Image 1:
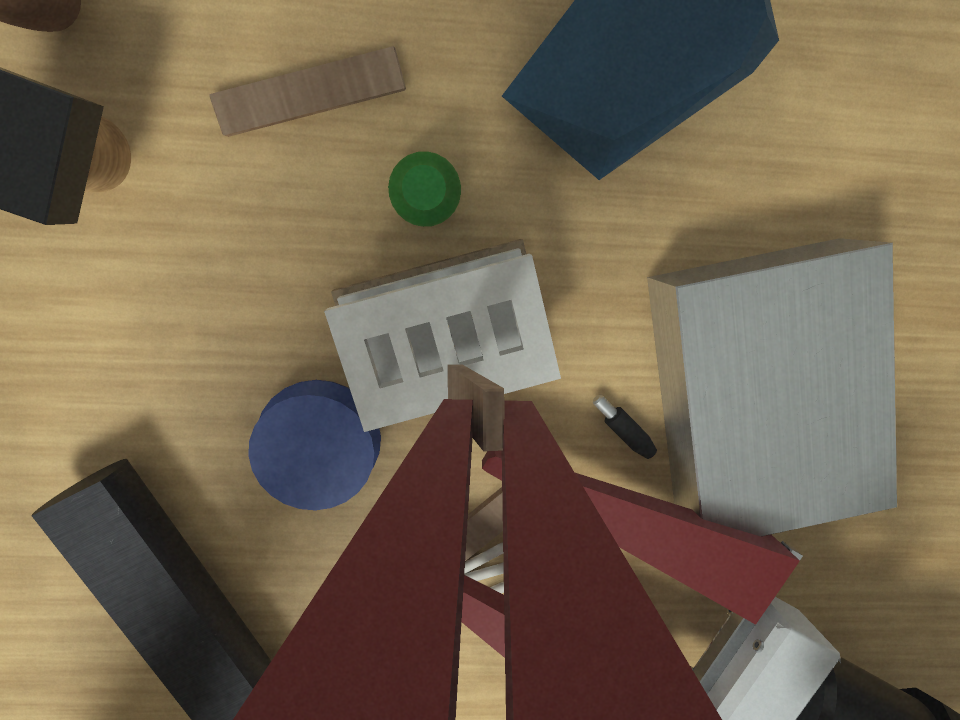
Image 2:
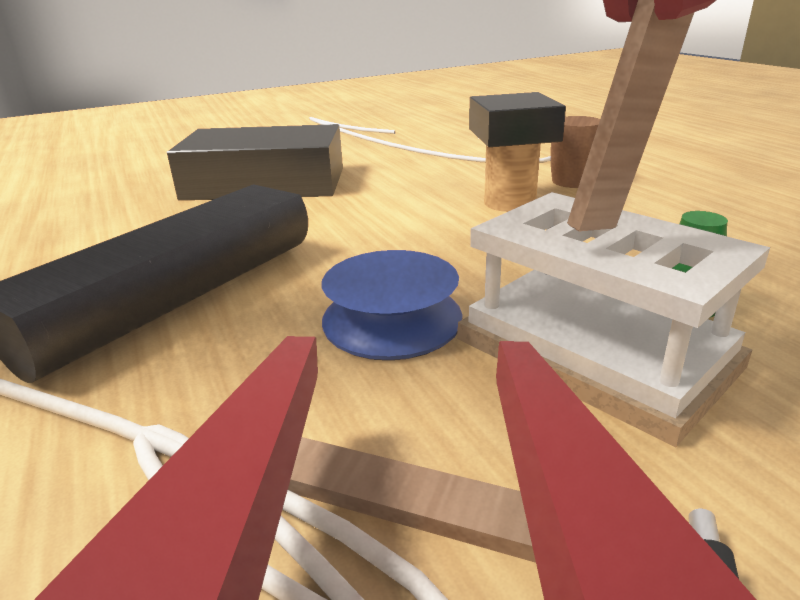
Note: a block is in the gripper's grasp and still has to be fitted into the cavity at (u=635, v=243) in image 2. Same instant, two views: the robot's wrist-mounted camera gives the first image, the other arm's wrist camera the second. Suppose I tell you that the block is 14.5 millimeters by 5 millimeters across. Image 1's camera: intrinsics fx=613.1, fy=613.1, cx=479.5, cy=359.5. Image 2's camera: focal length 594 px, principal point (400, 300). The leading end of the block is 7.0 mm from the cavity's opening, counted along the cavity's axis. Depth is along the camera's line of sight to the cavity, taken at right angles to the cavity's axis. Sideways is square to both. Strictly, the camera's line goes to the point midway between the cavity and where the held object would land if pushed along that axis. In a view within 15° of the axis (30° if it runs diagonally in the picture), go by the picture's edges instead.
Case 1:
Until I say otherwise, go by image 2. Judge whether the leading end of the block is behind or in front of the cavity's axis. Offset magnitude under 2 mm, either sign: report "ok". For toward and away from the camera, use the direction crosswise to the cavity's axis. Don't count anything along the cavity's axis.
In front
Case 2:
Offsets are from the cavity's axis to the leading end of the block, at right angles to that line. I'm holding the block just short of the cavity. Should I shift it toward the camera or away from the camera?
I should shift it away from the camera.
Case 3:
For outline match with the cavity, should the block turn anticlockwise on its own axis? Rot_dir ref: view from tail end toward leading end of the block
Yes
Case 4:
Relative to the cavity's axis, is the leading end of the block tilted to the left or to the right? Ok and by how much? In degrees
11 degrees left
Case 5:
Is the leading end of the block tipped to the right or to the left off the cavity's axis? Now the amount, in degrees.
11 degrees left
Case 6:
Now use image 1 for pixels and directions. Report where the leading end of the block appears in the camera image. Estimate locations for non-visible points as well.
(454, 385)
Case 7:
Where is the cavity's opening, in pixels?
(465, 339)
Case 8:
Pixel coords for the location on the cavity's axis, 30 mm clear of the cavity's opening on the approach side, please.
(470, 360)
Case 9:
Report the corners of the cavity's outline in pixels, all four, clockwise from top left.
(445, 317), (470, 310), (483, 360), (459, 366)
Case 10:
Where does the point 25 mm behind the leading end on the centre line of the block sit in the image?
(465, 395)
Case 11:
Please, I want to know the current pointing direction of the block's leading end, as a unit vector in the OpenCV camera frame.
[-0.17, -0.07, 0.98]
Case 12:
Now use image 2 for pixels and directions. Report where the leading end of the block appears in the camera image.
(591, 227)
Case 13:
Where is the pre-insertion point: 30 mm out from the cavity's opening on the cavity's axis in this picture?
(652, 141)
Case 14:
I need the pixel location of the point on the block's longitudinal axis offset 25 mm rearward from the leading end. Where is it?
(620, 140)
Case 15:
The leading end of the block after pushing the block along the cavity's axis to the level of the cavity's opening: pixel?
(588, 249)
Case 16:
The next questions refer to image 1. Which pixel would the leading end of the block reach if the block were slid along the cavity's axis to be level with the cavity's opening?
(454, 379)
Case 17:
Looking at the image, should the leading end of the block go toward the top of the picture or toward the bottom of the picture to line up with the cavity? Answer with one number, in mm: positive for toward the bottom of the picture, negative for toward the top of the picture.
-15
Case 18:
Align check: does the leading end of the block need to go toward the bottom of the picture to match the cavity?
No
